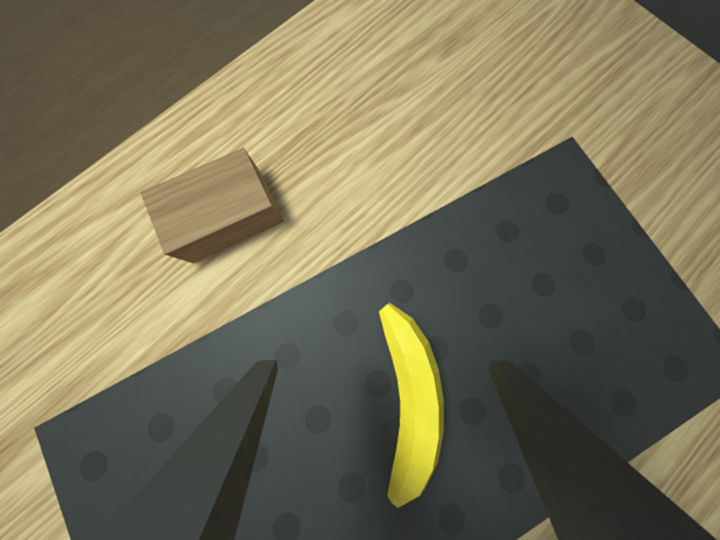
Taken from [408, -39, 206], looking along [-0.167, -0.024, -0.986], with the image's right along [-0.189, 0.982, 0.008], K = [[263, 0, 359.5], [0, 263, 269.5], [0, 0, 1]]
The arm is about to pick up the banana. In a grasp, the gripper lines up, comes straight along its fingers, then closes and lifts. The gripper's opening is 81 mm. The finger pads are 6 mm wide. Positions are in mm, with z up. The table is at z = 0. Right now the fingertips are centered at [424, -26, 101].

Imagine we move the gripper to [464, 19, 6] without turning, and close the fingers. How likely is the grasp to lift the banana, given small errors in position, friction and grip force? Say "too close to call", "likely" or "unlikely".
likely

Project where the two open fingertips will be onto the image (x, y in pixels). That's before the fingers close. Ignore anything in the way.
[365, 409] and [479, 409]

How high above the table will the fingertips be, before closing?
6 mm

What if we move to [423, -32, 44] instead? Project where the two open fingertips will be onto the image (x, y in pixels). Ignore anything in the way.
[296, 342] and [432, 342]

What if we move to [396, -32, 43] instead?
[306, 297] and [437, 298]
